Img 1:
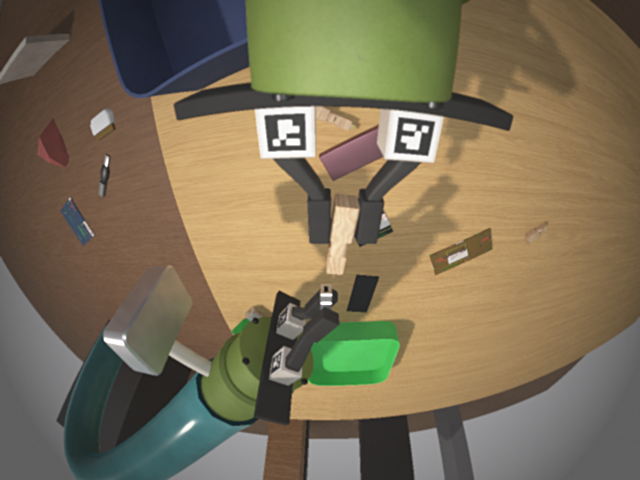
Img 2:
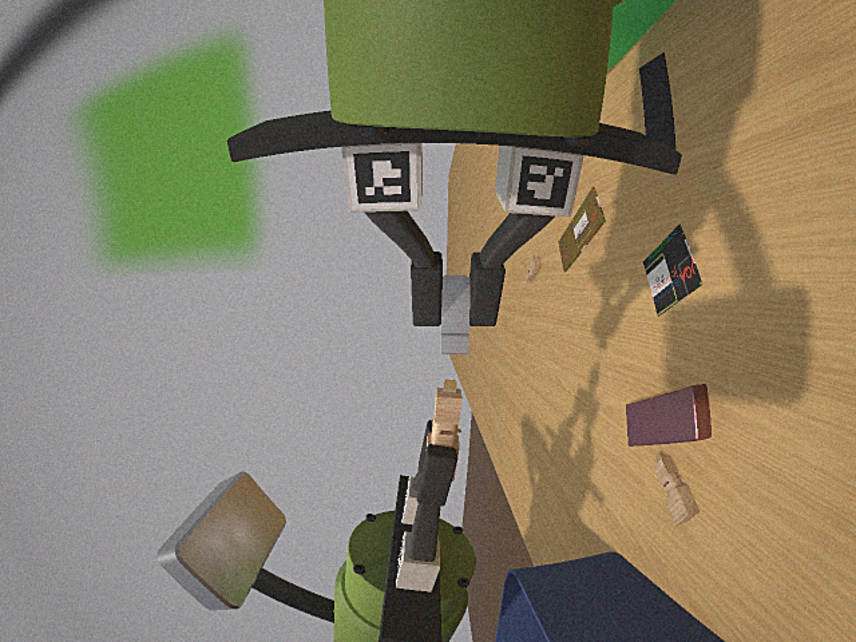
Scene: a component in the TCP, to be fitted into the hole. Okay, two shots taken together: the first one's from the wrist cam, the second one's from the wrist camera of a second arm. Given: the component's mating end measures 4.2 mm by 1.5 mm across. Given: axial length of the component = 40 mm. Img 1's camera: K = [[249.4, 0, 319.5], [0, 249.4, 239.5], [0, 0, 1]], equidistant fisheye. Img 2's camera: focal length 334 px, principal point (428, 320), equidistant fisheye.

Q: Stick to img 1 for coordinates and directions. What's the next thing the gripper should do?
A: Tilt the component's back end 6° left and 4° away from the camera, pivoting on its leading end. Move the component 3.2 mm left and 0.7 mm away from the camera. Then slide it straight in.
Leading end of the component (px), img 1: (333, 274)
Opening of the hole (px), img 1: (326, 289)
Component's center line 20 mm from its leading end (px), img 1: (339, 241)
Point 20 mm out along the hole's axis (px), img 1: (326, 257)
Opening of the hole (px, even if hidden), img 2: (454, 352)
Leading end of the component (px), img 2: (450, 380)
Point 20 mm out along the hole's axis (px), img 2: (453, 411)
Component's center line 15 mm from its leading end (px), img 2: (446, 419)
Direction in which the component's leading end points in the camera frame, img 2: [0.08, -0.96, -0.25]
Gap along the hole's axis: 10.3 mm
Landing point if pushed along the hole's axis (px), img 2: (451, 350)
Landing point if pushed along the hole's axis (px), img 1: (332, 290)
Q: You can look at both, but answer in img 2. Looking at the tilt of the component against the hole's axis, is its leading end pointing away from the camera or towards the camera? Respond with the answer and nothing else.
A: Towards
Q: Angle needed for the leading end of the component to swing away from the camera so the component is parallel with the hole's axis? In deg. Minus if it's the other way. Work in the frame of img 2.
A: +6
